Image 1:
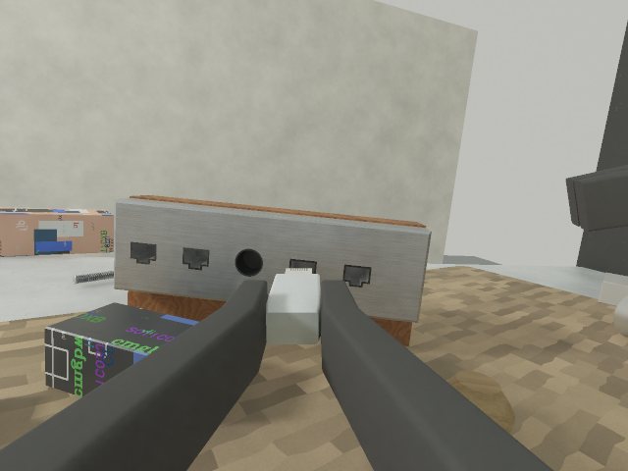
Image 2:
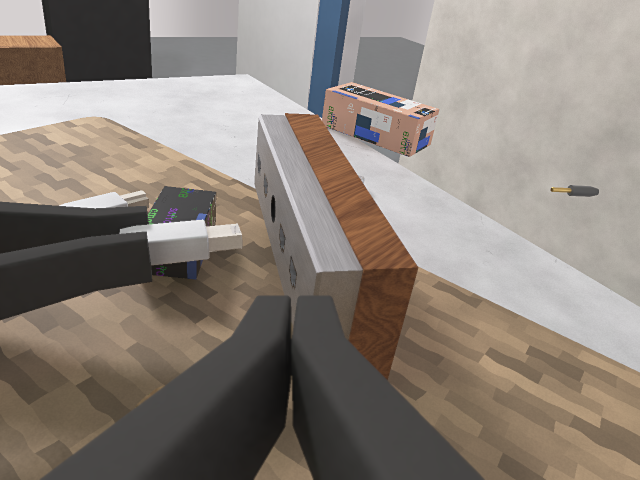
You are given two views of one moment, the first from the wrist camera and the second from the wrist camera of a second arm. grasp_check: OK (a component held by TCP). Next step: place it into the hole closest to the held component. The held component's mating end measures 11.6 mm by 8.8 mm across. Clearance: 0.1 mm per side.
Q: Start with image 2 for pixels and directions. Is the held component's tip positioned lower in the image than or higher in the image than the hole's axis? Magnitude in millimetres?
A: 1.3 mm higher

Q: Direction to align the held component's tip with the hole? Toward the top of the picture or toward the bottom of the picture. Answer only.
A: down

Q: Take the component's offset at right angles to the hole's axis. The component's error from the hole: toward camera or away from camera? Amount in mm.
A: Toward camera, 0.8 mm.

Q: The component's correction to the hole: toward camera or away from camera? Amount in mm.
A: Away from camera, 0.8 mm.
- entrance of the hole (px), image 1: [302, 268]
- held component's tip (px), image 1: [299, 275]
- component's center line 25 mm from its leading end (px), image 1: [296, 296]
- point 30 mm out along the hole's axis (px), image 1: [296, 285]
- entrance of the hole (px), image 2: [282, 237]
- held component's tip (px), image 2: [240, 235]
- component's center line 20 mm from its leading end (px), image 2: [195, 240]
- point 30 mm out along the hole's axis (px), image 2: [217, 238]
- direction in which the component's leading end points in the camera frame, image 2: [0.95, -0.10, 0.28]
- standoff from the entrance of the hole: 19.6 mm
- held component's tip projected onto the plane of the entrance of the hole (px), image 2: [282, 234]
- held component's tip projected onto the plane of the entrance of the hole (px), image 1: [302, 265]
